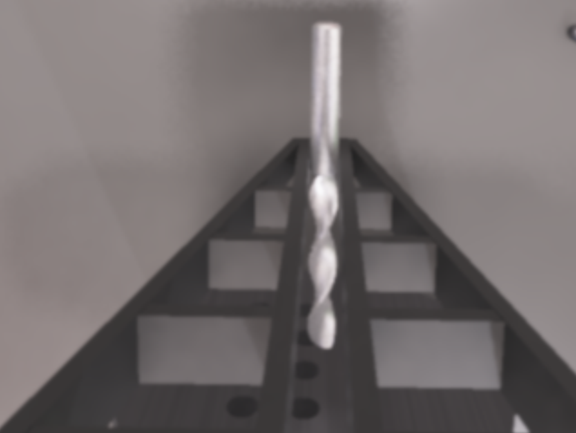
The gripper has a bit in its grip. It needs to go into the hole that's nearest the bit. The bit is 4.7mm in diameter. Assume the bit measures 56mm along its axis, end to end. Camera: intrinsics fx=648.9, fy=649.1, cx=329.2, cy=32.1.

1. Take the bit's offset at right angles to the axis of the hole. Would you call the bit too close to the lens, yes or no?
Yes

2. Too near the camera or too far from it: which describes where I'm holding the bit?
Too near the camera.

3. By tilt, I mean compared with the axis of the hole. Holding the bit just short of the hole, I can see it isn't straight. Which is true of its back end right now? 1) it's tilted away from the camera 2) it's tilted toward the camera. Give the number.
2

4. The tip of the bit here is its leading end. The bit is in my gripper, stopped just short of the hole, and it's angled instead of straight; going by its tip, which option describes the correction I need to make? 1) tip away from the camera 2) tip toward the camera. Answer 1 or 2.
2

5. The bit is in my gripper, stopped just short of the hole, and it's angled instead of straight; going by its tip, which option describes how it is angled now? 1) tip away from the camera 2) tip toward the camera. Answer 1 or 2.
1

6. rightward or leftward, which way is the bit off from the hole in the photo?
rightward

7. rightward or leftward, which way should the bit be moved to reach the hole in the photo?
leftward

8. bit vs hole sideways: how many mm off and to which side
2.6 mm, right
